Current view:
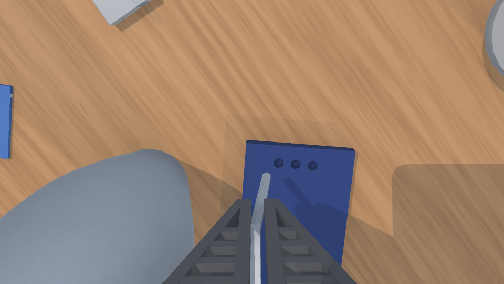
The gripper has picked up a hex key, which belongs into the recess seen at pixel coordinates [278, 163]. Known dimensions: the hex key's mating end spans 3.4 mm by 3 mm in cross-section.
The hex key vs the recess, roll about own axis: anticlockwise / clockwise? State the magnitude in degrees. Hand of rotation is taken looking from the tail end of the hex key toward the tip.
Can't tell exactly from this view: somewhere between 0° and 30° anticlockwise. I'd look again from closer, or from another side.
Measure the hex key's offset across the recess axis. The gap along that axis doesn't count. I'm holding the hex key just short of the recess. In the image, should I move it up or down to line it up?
down
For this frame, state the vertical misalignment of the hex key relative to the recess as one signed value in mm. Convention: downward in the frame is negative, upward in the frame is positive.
+1.7 mm
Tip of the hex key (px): (266, 176)
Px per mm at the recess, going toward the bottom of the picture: 2.3
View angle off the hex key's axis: 16°
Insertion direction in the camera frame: [0.01, -0.22, 0.98]
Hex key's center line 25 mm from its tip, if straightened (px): (268, 198)
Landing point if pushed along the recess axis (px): (265, 159)
